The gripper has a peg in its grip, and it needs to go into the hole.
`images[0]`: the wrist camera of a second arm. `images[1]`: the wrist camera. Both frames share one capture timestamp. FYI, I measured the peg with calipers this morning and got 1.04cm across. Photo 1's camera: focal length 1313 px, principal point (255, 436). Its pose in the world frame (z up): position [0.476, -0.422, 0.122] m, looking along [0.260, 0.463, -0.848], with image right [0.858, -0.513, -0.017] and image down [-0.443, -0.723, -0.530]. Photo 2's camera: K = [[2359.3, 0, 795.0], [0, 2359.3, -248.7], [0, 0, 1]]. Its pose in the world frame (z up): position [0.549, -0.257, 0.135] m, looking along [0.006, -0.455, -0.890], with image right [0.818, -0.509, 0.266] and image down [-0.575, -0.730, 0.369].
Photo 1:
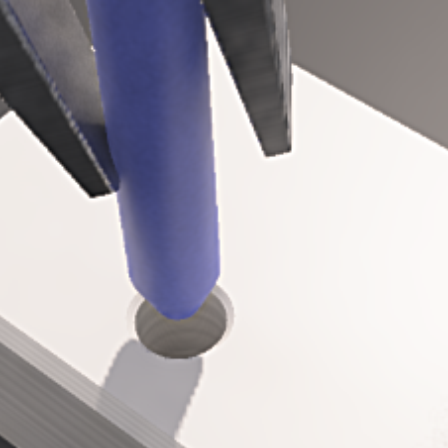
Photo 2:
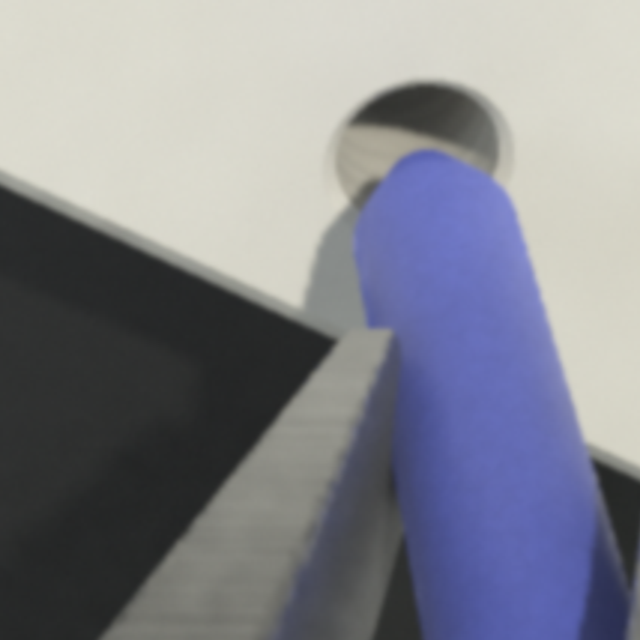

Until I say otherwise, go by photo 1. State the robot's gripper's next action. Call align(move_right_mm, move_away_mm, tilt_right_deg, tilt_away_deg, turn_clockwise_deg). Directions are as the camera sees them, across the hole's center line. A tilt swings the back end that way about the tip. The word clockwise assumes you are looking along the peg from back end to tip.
align(0.0, -0.1, 0, 0, 0)
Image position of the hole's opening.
(180, 316)
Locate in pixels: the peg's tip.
(178, 302)
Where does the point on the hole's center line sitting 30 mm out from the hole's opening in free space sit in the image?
(160, 130)
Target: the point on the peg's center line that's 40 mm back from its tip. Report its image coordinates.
(148, 27)
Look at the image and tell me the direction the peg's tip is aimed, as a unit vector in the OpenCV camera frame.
[0.02, 0.53, 0.85]
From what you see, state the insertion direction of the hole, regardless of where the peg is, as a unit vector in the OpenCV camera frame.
[0.02, 0.53, 0.85]
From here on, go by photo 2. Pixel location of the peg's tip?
(423, 183)
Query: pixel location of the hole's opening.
(419, 162)
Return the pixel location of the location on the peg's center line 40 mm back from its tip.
(524, 604)
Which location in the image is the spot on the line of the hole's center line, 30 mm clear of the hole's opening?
(487, 448)
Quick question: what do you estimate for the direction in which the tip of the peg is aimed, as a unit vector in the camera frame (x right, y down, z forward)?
[-0.27, -0.37, 0.89]
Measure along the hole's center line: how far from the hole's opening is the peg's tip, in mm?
3 mm
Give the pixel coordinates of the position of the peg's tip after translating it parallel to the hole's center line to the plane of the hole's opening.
(418, 162)
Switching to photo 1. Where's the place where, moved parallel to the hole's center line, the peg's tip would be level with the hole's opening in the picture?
(179, 316)
